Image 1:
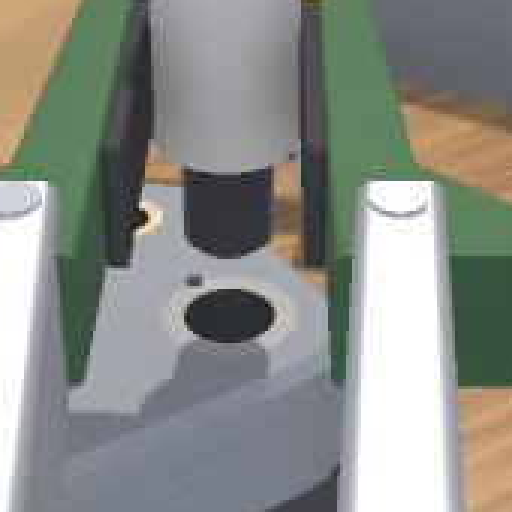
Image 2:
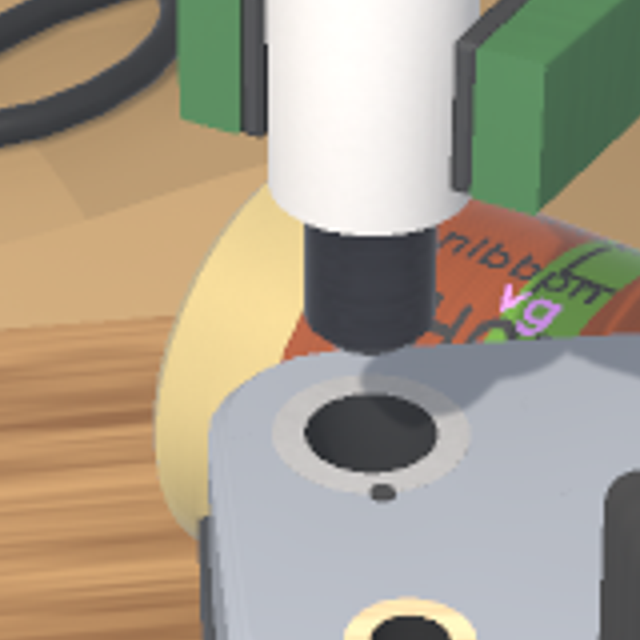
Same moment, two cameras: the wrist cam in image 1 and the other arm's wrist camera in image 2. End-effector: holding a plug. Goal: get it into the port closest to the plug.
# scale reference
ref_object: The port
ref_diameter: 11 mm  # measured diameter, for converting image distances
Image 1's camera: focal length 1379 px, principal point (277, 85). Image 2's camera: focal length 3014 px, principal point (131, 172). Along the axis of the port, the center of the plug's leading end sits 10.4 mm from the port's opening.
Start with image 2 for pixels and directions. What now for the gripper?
It's lined up and straight, so push it straight in.
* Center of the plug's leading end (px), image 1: (229, 241)
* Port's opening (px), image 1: (229, 315)
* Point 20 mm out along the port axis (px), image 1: (226, 169)
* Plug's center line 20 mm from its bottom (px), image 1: (226, 88)
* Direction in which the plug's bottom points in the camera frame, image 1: [0.00, 0.89, 0.46]
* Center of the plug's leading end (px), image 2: (369, 329)
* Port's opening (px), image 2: (371, 432)
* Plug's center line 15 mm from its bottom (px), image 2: (371, 170)
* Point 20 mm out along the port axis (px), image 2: (371, 229)
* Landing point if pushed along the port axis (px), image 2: (369, 433)
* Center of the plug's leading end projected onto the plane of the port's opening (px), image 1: (230, 315)
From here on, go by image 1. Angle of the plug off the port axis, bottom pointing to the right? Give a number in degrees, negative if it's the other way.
0
